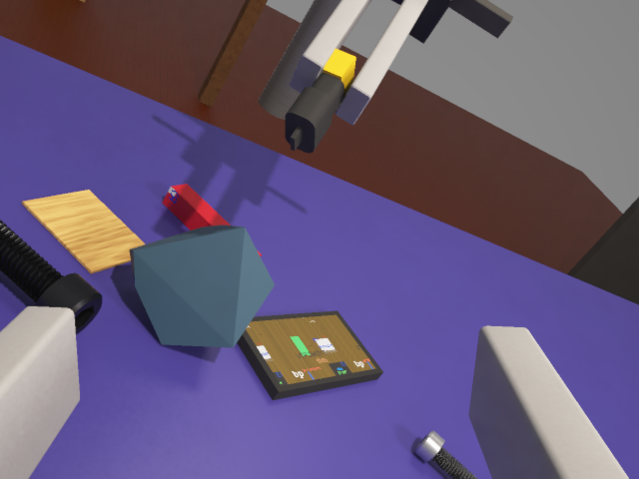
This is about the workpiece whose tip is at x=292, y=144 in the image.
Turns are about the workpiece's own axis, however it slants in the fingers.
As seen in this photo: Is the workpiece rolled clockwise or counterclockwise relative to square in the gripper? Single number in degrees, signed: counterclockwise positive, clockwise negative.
16
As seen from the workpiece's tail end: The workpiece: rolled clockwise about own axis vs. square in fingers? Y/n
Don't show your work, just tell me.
Yes
